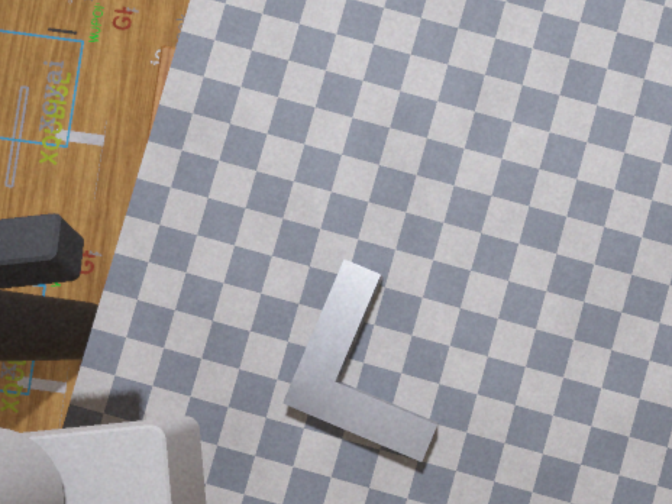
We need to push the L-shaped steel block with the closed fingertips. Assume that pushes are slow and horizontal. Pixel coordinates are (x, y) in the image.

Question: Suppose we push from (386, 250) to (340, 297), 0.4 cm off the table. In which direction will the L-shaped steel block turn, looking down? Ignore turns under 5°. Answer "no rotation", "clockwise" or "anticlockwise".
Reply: anticlockwise
